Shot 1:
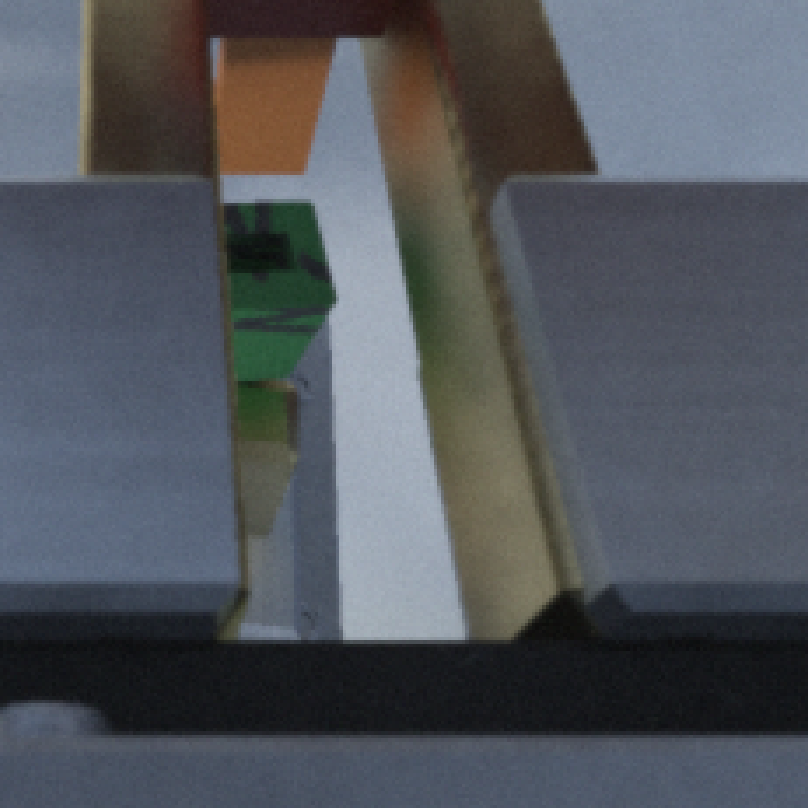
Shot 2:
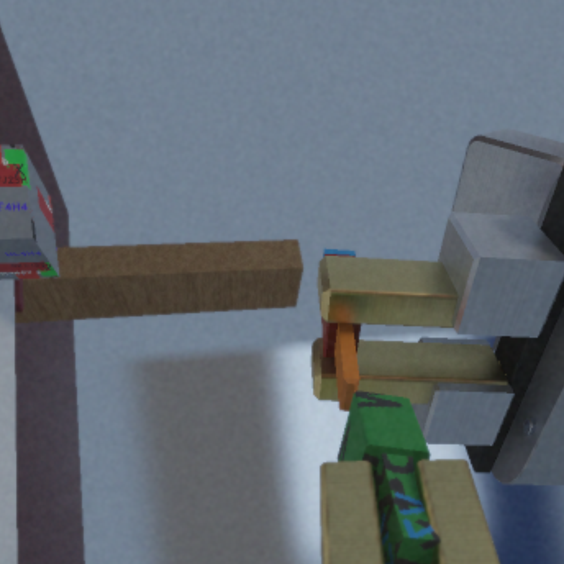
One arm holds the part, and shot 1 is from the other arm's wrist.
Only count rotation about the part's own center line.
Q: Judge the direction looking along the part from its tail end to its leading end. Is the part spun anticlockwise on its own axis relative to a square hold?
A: No
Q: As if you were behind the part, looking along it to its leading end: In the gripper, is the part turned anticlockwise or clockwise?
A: Clockwise
